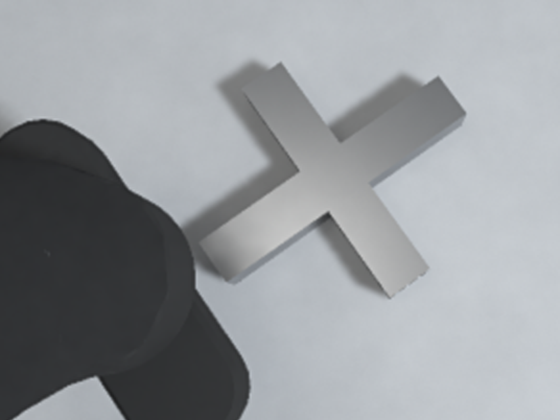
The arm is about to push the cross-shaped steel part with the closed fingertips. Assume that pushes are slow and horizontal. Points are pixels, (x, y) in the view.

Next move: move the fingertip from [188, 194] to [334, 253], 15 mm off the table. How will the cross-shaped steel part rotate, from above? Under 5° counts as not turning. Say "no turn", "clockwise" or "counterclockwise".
counterclockwise

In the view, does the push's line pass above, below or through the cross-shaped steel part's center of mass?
Below it

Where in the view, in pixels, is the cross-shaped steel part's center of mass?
[335, 181]

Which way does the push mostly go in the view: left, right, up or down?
right
